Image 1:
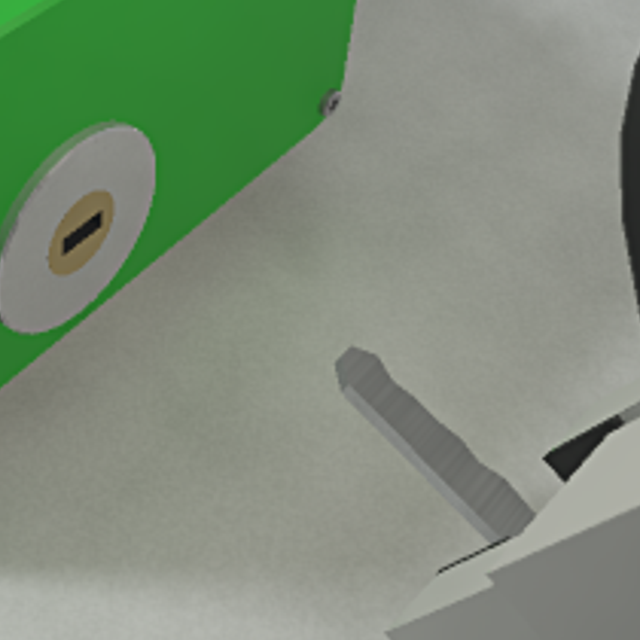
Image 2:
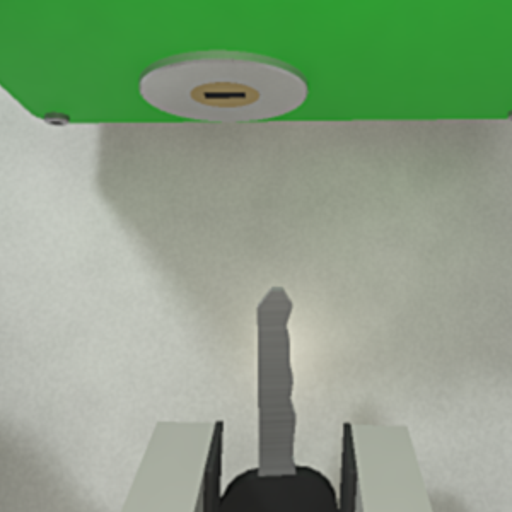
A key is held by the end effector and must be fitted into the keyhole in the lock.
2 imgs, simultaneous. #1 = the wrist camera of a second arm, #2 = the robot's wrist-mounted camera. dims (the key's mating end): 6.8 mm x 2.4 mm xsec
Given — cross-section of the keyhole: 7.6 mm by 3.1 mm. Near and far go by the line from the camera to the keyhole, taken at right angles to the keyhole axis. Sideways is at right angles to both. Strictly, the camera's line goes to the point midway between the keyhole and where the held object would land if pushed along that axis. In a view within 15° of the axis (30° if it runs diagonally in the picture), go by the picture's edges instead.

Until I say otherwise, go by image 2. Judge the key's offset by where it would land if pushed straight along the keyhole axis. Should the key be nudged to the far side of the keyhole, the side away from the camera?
No
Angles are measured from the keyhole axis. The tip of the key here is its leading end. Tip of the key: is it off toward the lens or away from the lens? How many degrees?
Toward the lens, 22°
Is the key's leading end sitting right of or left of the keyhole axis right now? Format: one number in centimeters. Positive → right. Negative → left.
0.9
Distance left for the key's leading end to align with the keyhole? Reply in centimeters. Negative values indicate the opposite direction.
0.9
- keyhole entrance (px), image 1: (81, 233)
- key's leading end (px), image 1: (342, 354)
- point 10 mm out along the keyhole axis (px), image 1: (139, 271)
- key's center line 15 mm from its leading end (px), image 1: (434, 446)
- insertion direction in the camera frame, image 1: [-0.74, -0.43, 0.52]
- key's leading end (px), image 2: (276, 288)
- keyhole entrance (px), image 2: (225, 95)
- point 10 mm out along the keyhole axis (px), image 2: (224, 146)
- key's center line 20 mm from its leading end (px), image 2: (277, 399)
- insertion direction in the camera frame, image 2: [-0.04, -0.95, 0.32]
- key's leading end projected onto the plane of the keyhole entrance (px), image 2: (275, 102)
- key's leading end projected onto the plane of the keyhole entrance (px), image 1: (127, 217)
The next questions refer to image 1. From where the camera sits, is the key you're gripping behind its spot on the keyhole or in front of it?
Behind
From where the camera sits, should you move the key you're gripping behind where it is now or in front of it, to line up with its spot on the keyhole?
In front
